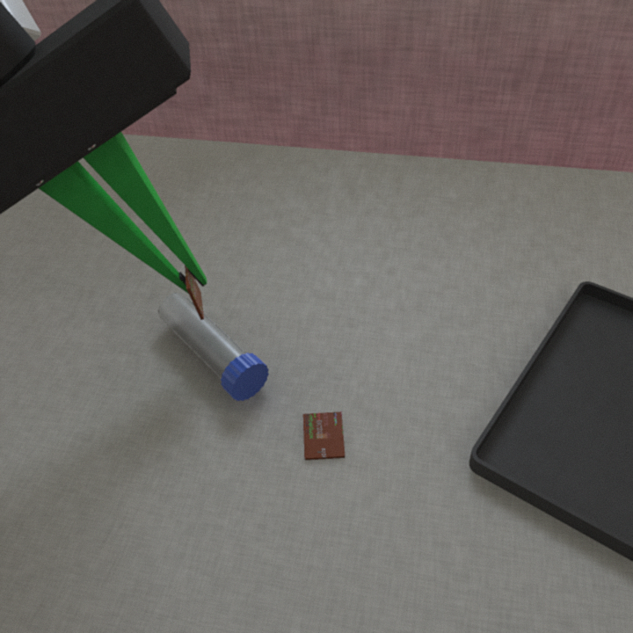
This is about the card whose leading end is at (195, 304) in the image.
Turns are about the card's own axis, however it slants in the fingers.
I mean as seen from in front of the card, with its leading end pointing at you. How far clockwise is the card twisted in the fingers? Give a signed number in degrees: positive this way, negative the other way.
+16
